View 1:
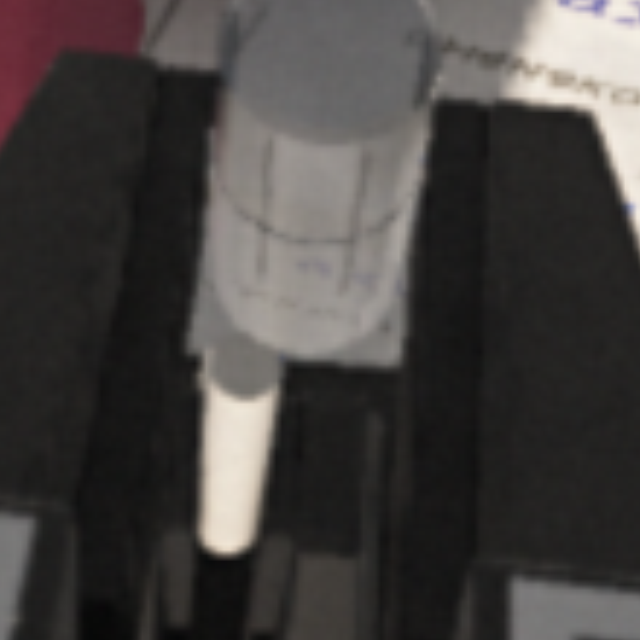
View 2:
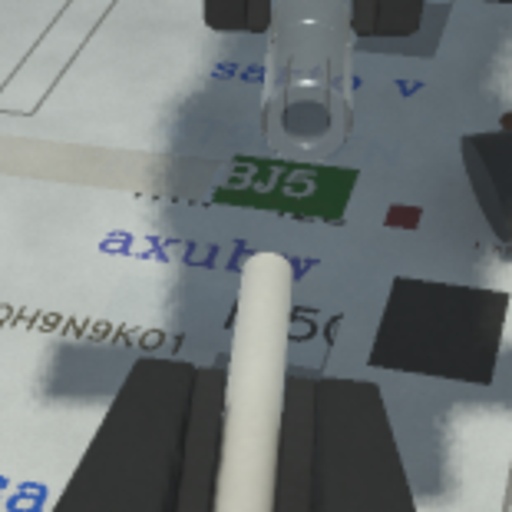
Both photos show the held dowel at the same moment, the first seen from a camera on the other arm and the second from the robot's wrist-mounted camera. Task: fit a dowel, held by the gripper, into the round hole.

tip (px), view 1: [245, 365]
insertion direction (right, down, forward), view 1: [0.02, -0.49, -0.87]
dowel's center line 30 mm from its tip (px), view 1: [229, 503]

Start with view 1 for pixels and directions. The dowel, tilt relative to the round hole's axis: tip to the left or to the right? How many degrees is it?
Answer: right, 1 degree

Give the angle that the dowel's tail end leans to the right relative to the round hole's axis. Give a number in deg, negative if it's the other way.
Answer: -1
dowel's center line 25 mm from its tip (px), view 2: [245, 478]
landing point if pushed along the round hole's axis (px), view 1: [254, 212]
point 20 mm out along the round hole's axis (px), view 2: [302, 235]
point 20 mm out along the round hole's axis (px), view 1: [288, 404]
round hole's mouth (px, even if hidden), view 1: [304, 269]
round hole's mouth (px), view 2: [306, 124]
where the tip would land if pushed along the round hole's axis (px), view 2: [277, 148]
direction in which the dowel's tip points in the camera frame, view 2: [0.10, -0.65, 0.76]
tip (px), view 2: [267, 273]

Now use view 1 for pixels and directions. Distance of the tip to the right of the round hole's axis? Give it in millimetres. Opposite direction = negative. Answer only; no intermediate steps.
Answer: -3
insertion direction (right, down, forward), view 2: [0.08, -0.63, 0.77]
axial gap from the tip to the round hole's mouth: 22 mm

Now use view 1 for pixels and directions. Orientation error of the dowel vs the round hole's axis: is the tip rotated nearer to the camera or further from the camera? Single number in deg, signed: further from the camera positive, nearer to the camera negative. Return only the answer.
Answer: -1

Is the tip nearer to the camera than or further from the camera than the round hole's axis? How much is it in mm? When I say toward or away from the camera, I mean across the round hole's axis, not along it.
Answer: further, 3 mm

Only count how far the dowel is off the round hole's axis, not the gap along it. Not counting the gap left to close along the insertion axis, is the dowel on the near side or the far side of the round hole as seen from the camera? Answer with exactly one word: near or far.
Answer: far
